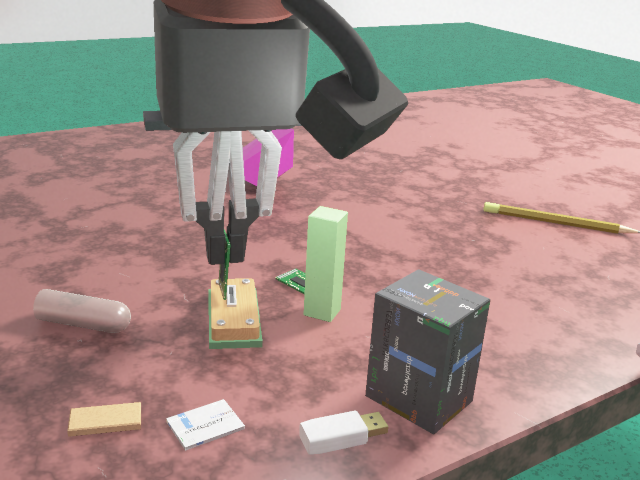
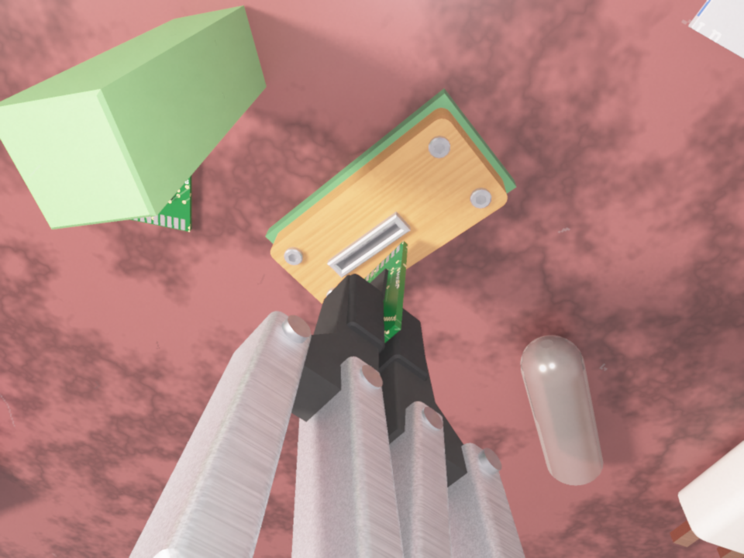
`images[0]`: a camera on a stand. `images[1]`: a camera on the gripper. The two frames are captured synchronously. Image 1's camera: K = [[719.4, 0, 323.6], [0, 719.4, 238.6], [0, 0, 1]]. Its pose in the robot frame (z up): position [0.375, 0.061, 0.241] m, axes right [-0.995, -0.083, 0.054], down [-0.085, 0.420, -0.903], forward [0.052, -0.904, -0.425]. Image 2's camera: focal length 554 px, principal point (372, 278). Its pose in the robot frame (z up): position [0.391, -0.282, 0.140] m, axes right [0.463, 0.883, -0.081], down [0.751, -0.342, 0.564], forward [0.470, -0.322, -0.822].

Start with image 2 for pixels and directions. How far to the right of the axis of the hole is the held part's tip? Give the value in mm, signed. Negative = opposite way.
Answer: 4.1
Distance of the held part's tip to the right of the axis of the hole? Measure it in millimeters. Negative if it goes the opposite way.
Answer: 4.1
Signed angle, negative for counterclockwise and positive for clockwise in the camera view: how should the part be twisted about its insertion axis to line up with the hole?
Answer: 8°
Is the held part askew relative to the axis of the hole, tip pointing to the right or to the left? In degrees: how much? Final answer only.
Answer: Right, 1 degree
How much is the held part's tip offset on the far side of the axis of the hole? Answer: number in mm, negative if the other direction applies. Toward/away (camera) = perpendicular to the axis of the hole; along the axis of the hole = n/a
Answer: 3.9
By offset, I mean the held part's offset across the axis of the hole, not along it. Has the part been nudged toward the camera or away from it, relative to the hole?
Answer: Away from it
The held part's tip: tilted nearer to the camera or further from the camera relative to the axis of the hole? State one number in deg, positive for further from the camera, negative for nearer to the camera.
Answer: 4
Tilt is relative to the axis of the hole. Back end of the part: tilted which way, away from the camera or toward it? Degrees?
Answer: Toward the camera, 4°
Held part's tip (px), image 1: (222, 291)
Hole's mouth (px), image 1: (231, 294)
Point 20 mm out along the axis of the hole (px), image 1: (231, 265)
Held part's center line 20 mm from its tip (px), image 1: (224, 264)
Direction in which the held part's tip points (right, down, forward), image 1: [-0.13, 0.88, 0.45]
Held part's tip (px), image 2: (380, 266)
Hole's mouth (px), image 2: (367, 248)
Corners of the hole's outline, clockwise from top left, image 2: (336, 265), (395, 223), (401, 230), (341, 271)
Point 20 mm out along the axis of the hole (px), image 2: (360, 292)
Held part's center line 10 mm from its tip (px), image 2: (377, 285)
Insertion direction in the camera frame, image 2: [0.08, -0.56, 0.82]
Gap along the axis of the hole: 1.7 mm
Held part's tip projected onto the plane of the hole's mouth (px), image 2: (380, 262)
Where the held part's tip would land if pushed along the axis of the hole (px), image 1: (222, 294)
